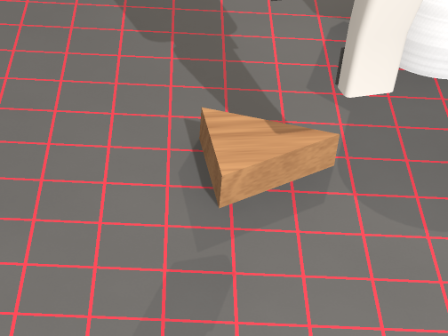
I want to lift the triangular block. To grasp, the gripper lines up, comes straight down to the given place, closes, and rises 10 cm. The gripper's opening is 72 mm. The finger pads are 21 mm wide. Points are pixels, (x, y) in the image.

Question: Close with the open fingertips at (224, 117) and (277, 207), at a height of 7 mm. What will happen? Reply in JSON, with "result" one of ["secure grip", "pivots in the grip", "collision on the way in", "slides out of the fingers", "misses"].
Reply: {"result": "secure grip"}
